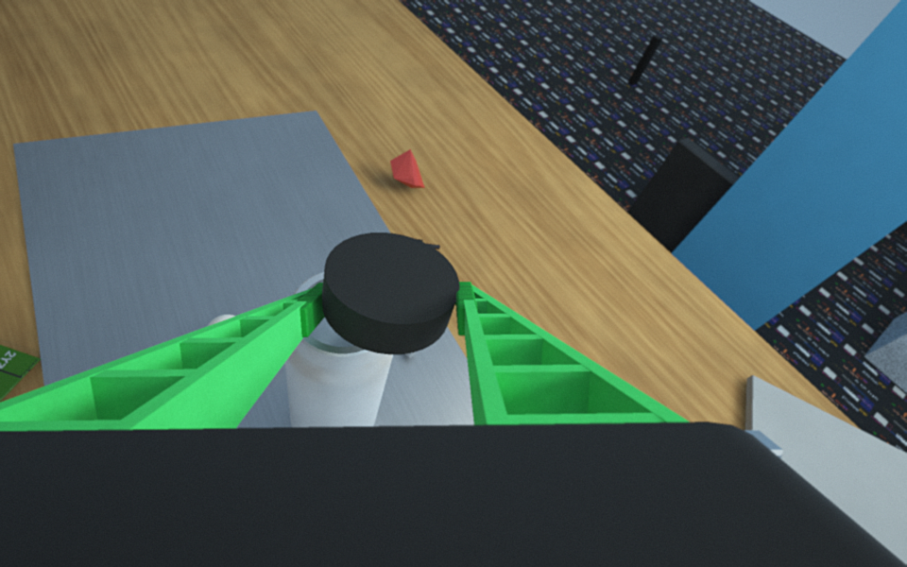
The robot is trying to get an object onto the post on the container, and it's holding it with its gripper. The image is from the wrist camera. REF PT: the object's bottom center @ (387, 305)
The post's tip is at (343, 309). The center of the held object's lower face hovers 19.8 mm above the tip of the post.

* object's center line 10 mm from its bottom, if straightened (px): (390, 289)
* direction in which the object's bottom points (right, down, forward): [-0.25, 0.73, 0.64]

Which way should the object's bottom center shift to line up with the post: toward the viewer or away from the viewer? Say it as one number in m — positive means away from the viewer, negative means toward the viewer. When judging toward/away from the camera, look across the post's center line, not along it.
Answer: +0.0086
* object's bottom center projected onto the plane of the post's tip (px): (381, 332)

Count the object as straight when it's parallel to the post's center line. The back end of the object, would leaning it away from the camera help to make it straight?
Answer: No

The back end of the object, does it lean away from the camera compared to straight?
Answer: Yes
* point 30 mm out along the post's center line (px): (347, 263)
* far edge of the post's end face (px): (350, 270)
